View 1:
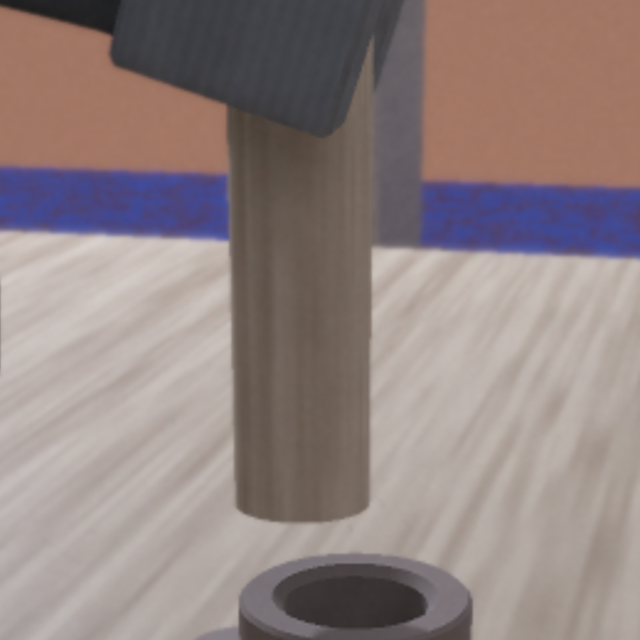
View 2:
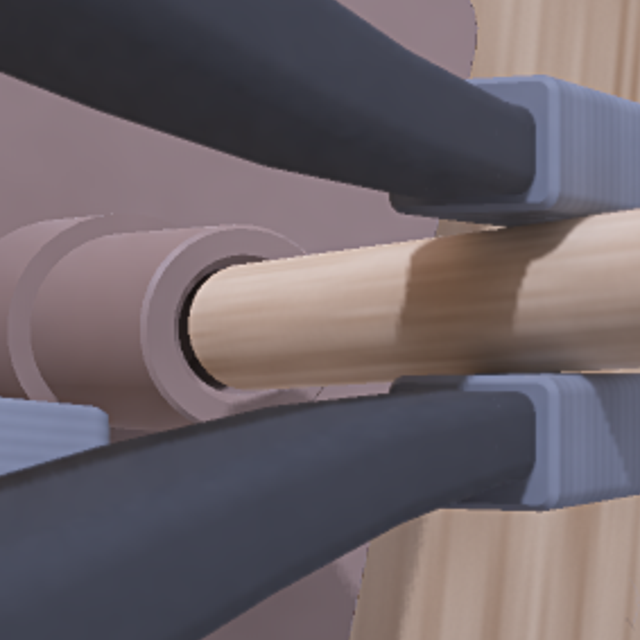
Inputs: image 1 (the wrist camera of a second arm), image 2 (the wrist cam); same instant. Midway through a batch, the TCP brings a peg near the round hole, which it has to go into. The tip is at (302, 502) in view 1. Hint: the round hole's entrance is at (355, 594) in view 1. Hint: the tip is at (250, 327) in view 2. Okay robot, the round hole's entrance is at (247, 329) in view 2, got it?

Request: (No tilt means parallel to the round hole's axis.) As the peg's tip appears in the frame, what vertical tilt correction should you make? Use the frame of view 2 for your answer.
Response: Tip tilted up
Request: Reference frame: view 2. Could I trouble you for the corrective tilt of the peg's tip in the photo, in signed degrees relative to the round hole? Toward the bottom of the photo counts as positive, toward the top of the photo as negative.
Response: -3°
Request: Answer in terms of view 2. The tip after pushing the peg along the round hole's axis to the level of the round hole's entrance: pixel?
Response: (201, 328)
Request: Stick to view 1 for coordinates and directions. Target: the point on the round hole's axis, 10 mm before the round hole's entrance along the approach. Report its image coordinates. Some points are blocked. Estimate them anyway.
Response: (355, 482)
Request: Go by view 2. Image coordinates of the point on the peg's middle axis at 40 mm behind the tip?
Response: (552, 297)
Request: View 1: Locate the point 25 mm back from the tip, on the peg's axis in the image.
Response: (300, 194)
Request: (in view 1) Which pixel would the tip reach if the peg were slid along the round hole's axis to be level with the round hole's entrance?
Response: (303, 591)
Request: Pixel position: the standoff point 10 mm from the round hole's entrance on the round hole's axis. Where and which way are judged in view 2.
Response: (310, 329)
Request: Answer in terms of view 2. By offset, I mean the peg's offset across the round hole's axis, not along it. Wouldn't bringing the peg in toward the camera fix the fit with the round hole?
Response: No
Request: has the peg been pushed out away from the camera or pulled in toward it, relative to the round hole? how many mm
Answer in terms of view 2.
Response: pulled in toward the camera, 4.4 mm
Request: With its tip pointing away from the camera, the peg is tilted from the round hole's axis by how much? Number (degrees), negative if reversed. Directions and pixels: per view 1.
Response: -3
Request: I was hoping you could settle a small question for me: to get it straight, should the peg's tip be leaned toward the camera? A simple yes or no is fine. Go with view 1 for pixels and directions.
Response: No
